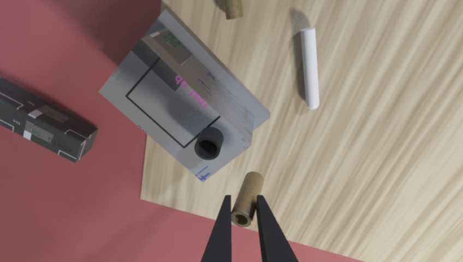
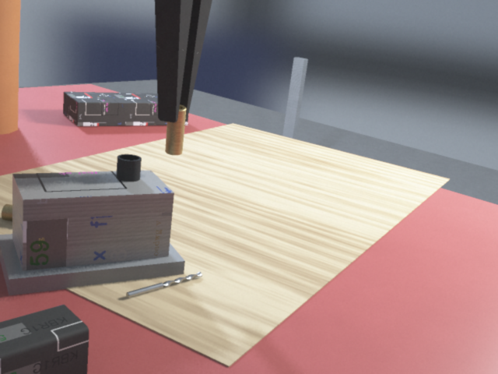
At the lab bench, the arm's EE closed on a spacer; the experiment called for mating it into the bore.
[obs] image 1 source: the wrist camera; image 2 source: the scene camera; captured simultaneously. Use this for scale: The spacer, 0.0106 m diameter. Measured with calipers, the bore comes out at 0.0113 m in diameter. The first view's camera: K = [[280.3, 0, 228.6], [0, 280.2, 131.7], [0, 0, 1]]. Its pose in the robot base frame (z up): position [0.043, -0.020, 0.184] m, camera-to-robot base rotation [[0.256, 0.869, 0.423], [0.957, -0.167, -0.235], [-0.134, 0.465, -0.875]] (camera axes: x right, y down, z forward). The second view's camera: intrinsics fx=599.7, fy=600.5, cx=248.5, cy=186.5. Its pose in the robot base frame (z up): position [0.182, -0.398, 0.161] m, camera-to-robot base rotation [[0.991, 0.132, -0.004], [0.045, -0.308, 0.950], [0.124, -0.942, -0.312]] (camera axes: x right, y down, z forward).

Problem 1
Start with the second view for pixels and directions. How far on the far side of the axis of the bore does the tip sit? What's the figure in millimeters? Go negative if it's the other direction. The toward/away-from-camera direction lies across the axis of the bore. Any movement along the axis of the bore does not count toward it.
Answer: +16.4
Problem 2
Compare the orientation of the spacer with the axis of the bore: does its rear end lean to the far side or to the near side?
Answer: near side
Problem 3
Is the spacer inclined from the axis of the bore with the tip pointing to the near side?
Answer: no
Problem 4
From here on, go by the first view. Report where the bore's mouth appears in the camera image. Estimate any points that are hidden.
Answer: (207, 149)
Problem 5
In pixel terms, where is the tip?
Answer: (254, 179)
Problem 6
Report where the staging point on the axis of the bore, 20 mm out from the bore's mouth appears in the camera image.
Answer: (198, 171)
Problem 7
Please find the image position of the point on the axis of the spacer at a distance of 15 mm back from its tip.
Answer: (247, 198)
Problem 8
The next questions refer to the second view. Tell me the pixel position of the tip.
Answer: (173, 151)
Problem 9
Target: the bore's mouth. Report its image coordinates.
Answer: (129, 157)
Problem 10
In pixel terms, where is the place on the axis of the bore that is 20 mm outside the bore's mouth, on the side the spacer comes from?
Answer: (131, 123)
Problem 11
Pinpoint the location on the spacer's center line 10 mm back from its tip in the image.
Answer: (174, 136)
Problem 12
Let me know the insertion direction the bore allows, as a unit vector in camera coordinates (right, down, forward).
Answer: [-0.12, 0.94, 0.31]
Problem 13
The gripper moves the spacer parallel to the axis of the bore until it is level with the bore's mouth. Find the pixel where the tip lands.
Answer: (173, 153)
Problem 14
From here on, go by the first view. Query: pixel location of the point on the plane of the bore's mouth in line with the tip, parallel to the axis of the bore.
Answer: (254, 178)
